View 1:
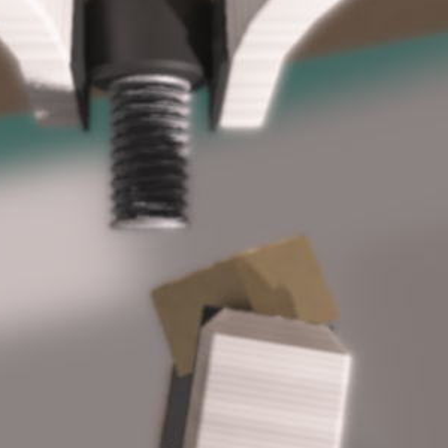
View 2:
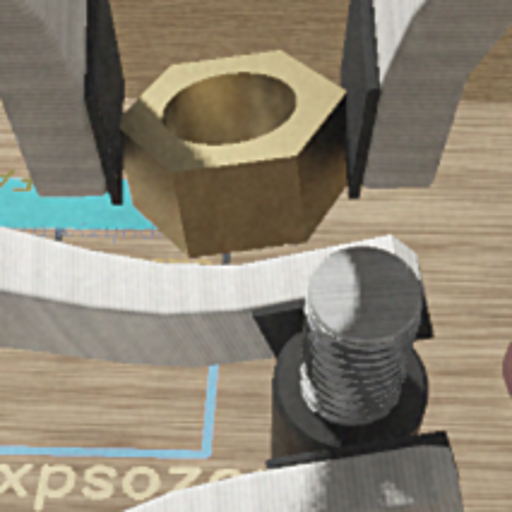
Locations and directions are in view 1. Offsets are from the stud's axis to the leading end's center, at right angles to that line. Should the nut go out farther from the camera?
Yes
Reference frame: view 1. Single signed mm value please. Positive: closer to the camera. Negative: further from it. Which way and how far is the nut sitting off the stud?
9
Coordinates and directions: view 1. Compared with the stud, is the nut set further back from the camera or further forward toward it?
Further forward
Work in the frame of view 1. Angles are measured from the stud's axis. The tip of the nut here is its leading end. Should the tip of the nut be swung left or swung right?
It should be swung right.
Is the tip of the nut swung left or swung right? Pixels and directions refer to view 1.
It's swung left.
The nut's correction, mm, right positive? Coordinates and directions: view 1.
-8 mm
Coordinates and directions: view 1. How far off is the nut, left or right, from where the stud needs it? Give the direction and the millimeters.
8 mm right
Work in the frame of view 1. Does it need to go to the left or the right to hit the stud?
left
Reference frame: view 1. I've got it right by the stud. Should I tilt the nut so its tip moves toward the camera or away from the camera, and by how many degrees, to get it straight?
Tip toward the camera, 5°
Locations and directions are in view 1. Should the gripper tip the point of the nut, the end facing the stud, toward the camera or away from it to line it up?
Toward the camera
